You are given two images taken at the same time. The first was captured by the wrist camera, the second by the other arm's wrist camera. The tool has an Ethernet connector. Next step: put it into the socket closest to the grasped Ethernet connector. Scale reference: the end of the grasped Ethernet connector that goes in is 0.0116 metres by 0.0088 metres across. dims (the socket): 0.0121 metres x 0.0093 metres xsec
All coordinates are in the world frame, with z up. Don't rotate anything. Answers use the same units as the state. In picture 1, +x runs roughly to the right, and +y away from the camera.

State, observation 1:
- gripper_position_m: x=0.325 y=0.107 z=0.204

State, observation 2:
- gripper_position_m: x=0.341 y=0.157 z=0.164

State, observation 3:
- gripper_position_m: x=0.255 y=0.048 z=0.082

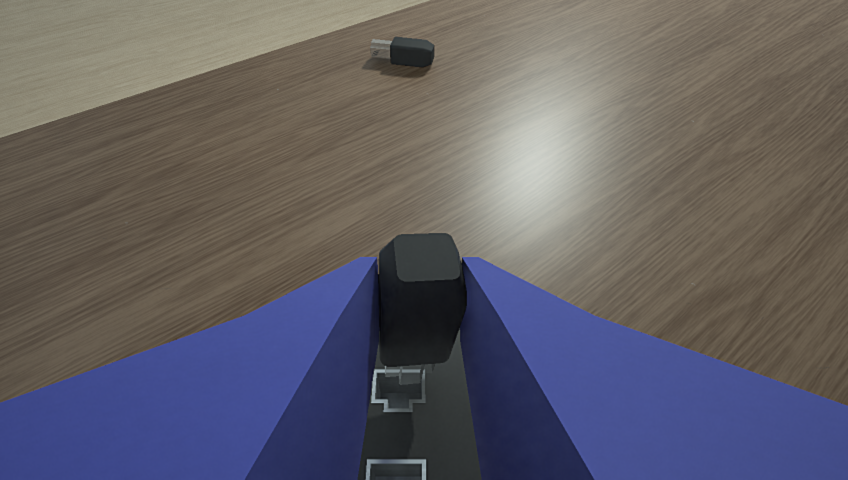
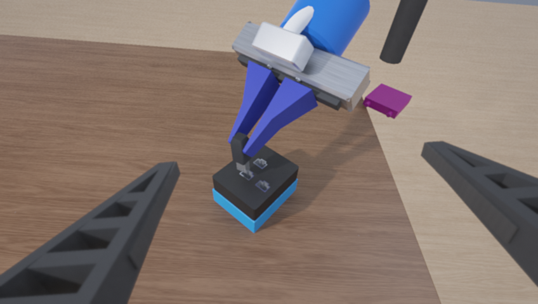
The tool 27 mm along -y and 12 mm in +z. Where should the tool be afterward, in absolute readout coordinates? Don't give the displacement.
x=0.255 y=0.021 z=0.094

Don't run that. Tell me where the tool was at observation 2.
x=0.341 y=0.157 z=0.164

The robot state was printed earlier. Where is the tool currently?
x=0.255 y=0.048 z=0.082
